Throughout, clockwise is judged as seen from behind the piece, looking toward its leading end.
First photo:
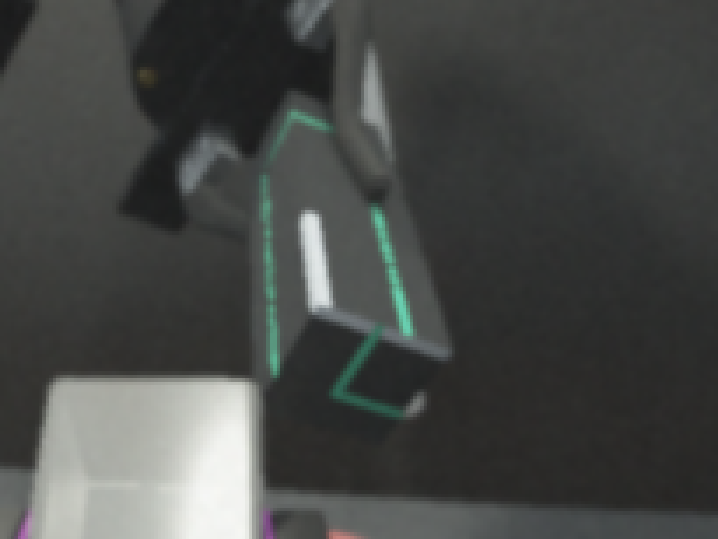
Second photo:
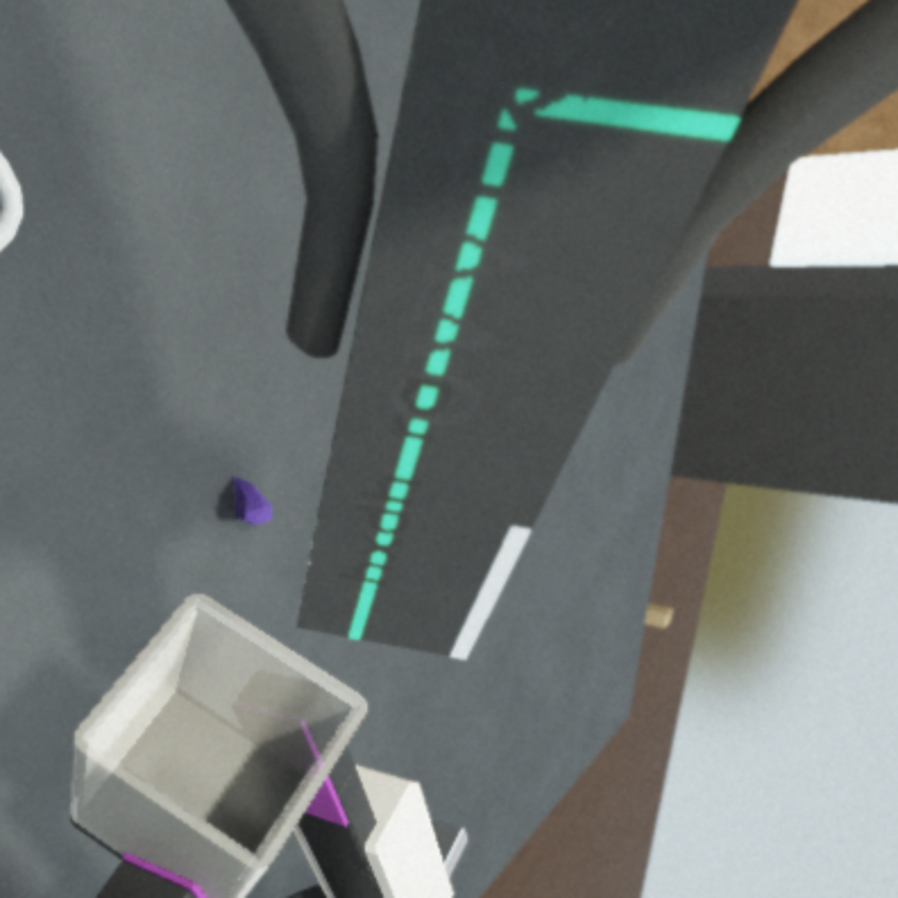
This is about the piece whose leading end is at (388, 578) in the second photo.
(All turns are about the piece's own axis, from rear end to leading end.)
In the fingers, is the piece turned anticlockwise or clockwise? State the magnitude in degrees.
11° clockwise
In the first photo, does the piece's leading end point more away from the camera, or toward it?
toward
